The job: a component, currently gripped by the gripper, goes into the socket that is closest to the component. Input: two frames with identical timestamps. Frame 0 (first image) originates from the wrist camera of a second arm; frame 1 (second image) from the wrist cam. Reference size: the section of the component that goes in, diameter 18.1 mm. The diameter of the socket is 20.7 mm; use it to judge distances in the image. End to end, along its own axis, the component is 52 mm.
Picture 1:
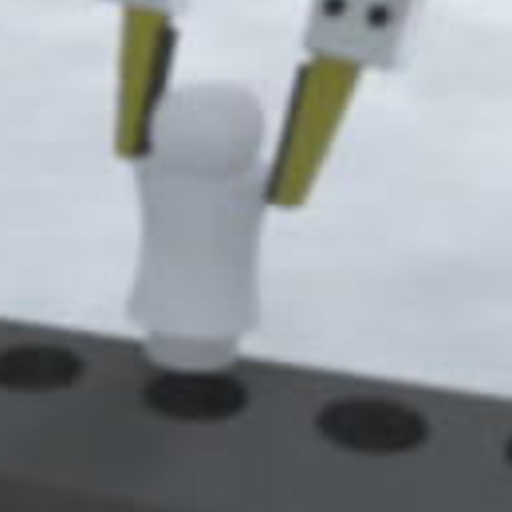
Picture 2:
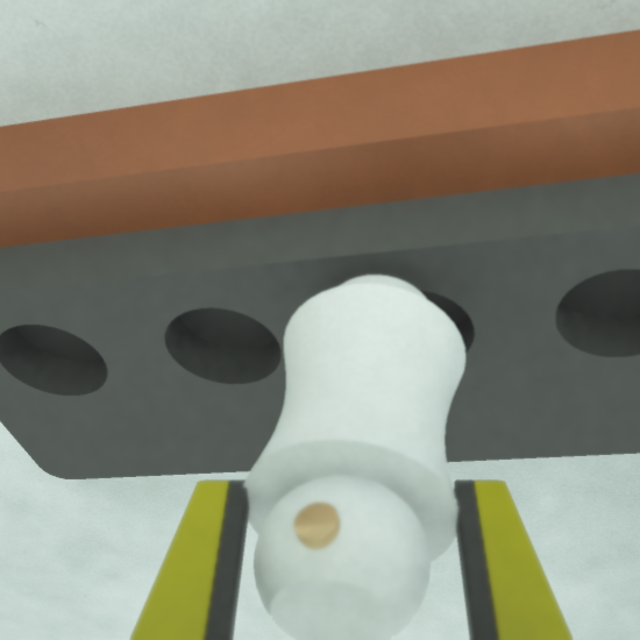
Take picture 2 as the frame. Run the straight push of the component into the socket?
Not yet. Tilt the component's rear end 7.2° away from the viewer, pivoting on its tip. Shift the component 5.5 mm to the right and 7.3 mm away from the viewer. Then push it straight in.
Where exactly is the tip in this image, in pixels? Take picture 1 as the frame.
(191, 354)
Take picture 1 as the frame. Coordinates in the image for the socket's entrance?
(196, 395)
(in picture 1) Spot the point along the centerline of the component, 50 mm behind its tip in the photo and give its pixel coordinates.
(210, 102)
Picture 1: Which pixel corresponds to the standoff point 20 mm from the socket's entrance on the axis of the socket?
(199, 302)
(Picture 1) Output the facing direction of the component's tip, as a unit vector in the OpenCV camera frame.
[-0.02, 0.92, 0.39]
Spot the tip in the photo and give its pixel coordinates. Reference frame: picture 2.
(379, 318)
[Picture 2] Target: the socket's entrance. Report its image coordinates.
(412, 332)
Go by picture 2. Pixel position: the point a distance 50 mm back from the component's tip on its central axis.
(336, 599)
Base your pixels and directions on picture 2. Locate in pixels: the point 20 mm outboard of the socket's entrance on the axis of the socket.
(405, 431)
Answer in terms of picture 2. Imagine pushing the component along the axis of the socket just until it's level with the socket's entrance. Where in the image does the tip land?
(381, 299)
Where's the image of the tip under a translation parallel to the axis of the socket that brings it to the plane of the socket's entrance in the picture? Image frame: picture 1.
(190, 372)
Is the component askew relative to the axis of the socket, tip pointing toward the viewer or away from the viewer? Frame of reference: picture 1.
toward
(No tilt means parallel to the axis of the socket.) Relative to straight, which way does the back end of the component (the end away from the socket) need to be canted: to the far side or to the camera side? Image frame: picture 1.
Camera side
